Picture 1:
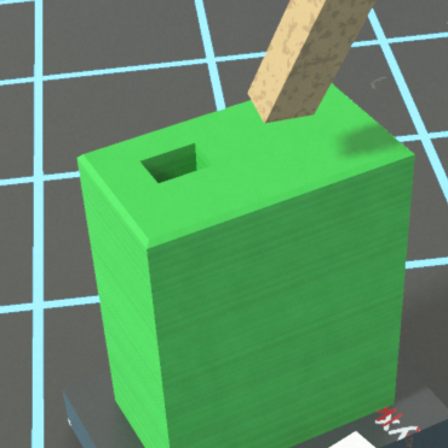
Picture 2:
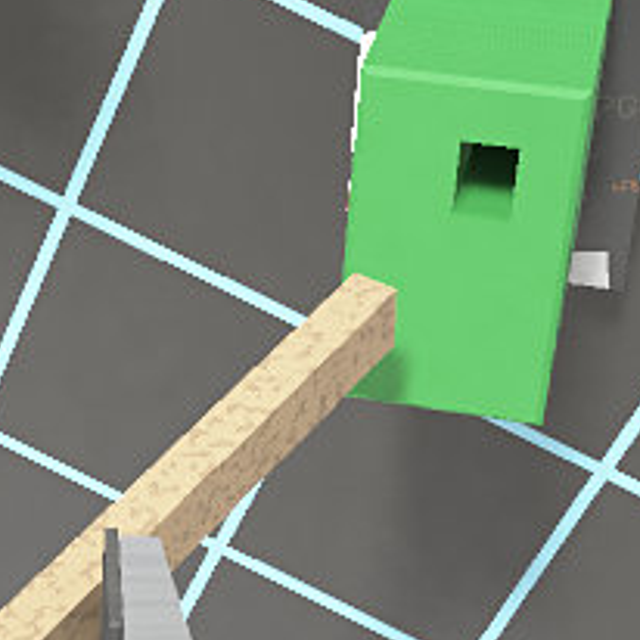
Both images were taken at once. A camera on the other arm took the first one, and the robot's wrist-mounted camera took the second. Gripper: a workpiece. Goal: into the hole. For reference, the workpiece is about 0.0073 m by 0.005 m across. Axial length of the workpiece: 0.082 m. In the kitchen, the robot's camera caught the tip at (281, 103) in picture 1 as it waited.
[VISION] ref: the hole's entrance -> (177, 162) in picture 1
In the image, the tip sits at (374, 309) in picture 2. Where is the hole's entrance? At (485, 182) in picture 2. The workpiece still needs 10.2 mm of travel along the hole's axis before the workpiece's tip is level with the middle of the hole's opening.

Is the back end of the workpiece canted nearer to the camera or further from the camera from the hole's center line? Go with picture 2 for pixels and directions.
Further

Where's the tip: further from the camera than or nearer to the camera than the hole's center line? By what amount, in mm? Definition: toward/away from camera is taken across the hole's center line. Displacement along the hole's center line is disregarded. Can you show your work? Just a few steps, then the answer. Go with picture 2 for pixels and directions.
Picture 2: tip at (374, 309), hole at (485, 182)
Picture 1: tip at (281, 103), hole at (177, 162)
Let g be the gap along the axis, d the offset away from picture 2's camera, and s the offset to the right in picture 2
s ≈ -6.8 mm
In picture 2 it looks 15.3 mm out along the axis: 0.42 g + 0.91 d + 0.04 s = 15.3
In picture 1 it looks 6.2 mm out along the axis: 0.82 g + 0.12 d + 0.55 s = 6.2
Solving: g = 10.3 mm, d = 12.4 mm
Answer: Further, 12.4 mm

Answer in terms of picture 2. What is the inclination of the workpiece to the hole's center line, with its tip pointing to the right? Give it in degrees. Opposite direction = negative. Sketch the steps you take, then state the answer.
Tip at (374, 309)
50 mm back along its center line: (73, 606)
If it were straight, that would be at (276, 589)
The difference has a component of 196.7 px to the left
At about 11.72 px/mm, that's 196.7 / 11.72 = 16.8 mm
Its back end leans asin(16.8 / 50) = 20° that way, so its tip points to the right
Answer: 20
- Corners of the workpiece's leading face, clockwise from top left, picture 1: (247, 92), (297, 85), (314, 114), (264, 123)
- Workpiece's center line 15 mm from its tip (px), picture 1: (324, 16)
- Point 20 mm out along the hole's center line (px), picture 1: (165, 27)
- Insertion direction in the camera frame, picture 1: [0.07, 0.72, 0.69]
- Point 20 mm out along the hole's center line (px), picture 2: (461, 268)
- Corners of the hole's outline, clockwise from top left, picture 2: (460, 141), (520, 148), (510, 222), (451, 214)
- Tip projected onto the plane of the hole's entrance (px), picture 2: (389, 265)
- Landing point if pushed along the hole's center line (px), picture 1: (281, 170)
